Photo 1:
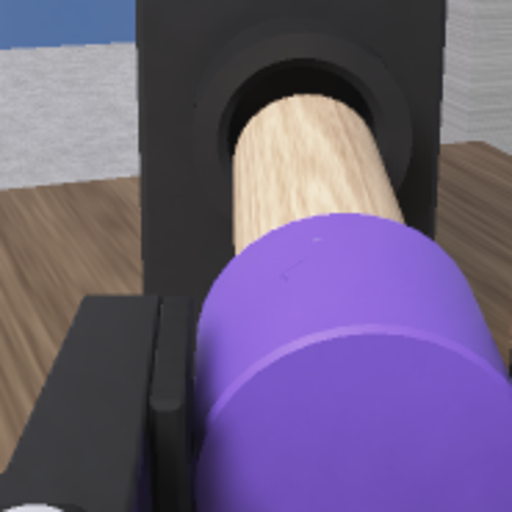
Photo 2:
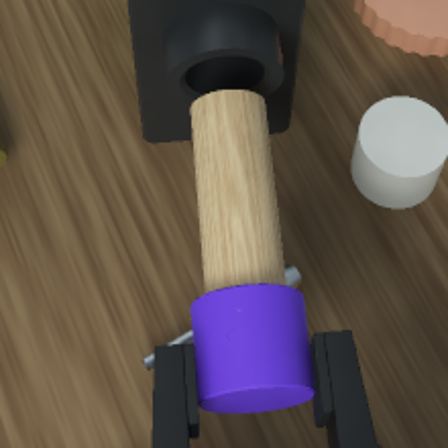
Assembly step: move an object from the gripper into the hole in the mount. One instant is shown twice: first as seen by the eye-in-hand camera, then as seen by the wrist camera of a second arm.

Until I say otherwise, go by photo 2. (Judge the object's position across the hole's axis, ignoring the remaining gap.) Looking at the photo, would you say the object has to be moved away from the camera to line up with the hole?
No
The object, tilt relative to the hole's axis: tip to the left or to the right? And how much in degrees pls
Right, 1°
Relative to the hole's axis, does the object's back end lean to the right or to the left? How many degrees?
Left, 1°
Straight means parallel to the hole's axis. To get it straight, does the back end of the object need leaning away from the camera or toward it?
Toward the camera
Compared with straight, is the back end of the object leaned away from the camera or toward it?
Away from the camera
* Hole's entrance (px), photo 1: [302, 142]
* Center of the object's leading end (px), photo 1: [306, 164]
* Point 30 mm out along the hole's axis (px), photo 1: [319, 209]
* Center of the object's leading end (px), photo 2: [227, 106]
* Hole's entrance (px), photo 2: [225, 80]
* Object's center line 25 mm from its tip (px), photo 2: [236, 195]
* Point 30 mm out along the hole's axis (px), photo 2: [236, 182]
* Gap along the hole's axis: 7.5 mm
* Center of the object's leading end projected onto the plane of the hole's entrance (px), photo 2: [225, 82]
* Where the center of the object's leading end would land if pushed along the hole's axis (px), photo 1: [302, 149]
